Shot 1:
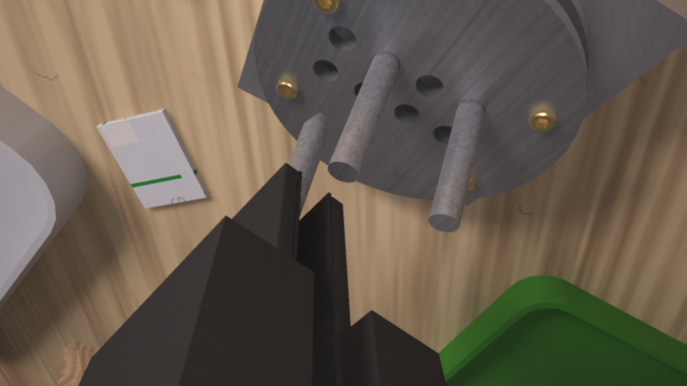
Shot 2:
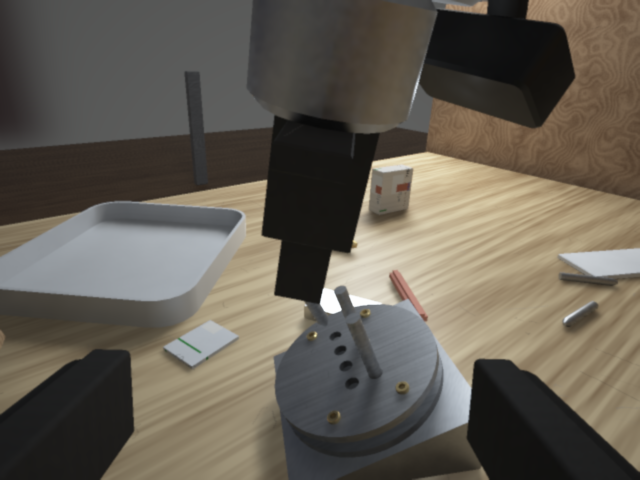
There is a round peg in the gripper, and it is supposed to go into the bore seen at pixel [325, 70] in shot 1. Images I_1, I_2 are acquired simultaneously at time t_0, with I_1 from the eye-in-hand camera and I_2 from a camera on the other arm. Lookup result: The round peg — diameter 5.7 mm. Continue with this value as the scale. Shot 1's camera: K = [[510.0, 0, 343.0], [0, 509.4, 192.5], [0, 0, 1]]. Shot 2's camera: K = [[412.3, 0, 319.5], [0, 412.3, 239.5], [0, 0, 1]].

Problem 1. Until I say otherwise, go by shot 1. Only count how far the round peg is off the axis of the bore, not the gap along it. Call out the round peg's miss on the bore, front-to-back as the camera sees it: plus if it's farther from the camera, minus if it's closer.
+1.7 mm
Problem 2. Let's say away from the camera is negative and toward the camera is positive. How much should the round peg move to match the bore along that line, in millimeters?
+1.7 mm
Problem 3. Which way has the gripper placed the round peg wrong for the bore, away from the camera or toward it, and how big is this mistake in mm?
Away from the camera, 1.7 mm.
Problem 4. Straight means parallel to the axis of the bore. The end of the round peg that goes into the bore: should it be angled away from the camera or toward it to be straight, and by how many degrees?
Away from the camera, 5°
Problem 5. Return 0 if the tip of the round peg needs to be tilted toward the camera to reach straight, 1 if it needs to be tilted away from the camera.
1
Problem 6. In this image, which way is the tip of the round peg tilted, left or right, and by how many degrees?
Left, 4 degrees
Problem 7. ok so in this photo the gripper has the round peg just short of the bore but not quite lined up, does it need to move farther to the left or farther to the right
farther to the left
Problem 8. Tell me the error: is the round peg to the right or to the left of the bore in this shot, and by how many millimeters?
To the right, 3.4 millimeters
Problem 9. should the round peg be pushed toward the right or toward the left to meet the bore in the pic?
toward the left
